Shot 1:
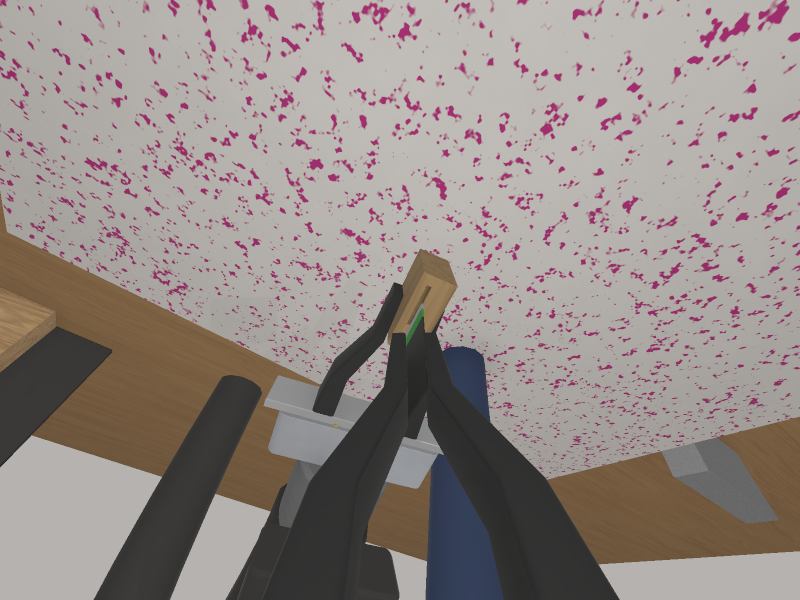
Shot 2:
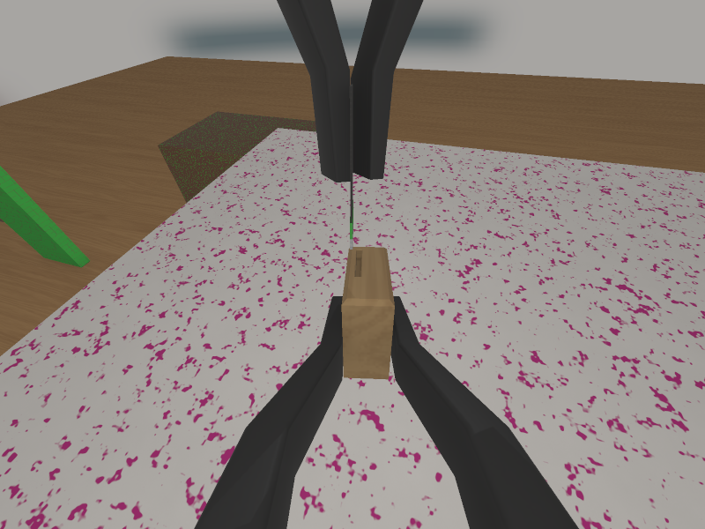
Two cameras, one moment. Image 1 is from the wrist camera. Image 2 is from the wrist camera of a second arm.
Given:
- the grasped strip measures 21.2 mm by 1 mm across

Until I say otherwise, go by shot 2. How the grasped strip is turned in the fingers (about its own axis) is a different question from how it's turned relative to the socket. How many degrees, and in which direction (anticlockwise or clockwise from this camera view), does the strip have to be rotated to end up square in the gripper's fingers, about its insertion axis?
23°, anticlockwise

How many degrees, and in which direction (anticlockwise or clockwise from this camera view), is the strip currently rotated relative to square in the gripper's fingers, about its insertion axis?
23°, clockwise

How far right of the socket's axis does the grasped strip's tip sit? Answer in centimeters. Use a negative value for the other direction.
-0.3

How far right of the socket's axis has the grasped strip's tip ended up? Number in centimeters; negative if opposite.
-0.3

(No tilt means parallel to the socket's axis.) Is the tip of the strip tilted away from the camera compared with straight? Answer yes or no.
yes

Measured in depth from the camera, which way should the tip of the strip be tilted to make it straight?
Toward the camera

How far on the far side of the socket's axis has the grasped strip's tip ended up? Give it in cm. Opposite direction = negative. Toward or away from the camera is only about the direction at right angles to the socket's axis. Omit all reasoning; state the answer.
-0.2

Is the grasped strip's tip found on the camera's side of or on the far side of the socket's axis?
Camera's side
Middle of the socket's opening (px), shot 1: x=418, y=306
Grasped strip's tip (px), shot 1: x=412, y=322
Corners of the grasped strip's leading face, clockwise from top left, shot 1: x=421, y=303, x=423, y=304, x=404, y=340, x=402, y=339
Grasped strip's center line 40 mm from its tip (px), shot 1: x=413, y=389
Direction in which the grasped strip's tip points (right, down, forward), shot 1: [0.02, -0.51, 0.86]
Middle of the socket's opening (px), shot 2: x=358, y=262
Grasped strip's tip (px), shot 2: x=351, y=235
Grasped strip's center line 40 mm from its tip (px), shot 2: x=351, y=117
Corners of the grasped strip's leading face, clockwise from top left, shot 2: x=351, y=223, x=353, y=223, x=352, y=249, x=349, y=249
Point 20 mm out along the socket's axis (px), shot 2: x=359, y=215
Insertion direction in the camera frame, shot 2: [0.00, 0.87, 0.49]
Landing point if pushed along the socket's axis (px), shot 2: x=351, y=264
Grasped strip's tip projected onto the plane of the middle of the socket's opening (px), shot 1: x=411, y=308
